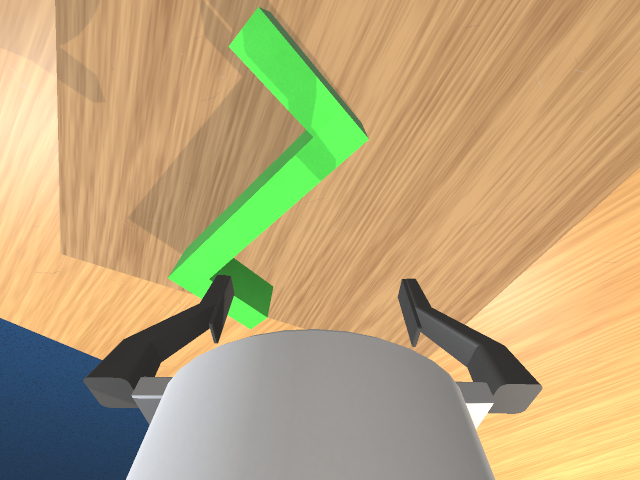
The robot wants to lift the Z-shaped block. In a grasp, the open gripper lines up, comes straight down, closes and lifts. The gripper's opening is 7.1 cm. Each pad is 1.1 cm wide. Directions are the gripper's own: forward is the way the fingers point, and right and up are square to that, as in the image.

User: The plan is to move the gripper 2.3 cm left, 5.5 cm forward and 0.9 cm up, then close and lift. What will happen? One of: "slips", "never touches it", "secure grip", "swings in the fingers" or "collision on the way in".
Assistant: secure grip
